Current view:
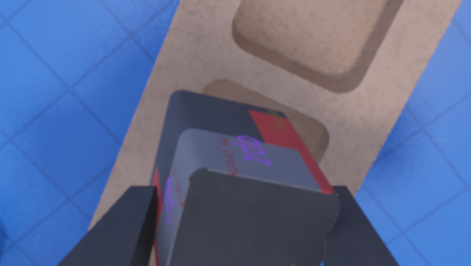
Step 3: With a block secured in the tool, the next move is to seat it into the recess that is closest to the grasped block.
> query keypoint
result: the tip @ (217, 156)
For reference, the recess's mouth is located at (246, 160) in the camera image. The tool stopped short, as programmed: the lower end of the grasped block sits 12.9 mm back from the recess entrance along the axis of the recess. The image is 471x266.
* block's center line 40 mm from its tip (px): (243, 232)
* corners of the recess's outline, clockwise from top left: (210, 70), (337, 128), (279, 240), (158, 190)
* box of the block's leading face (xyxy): [145, 86, 290, 220]
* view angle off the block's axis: 22°
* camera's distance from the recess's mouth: 19.8 cm
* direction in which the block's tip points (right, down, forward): [-0.21, -0.44, 0.88]
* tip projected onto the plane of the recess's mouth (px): (221, 139)

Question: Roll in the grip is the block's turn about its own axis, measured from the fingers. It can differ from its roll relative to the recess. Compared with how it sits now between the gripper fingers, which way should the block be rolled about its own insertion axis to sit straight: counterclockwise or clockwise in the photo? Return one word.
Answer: counterclockwise

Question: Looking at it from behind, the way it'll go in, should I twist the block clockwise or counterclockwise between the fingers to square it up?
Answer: counterclockwise

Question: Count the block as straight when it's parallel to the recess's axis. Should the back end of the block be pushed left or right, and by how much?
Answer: Left, 12°

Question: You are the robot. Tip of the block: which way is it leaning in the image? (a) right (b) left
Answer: b

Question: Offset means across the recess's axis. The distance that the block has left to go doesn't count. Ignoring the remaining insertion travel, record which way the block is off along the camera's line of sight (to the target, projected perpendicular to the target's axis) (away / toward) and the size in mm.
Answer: Toward, 4.2 mm

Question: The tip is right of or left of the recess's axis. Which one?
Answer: left

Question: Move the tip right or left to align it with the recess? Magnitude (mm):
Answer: right, 7.1 mm

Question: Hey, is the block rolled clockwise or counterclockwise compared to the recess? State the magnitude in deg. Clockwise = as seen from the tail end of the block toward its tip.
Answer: counterclockwise, 9°
